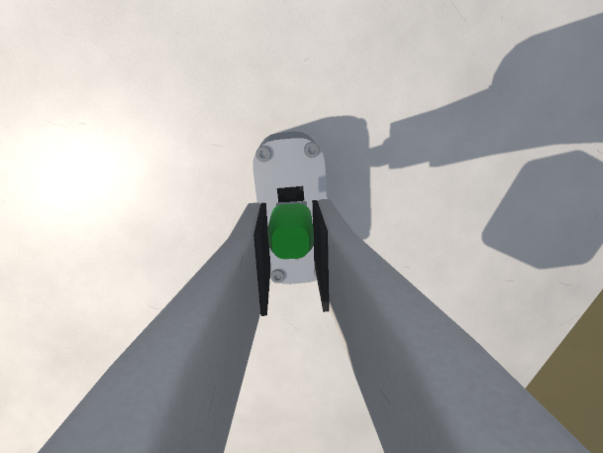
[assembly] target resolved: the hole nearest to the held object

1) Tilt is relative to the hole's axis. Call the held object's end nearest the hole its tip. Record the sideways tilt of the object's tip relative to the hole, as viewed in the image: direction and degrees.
Right, 2°

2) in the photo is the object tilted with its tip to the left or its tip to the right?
right
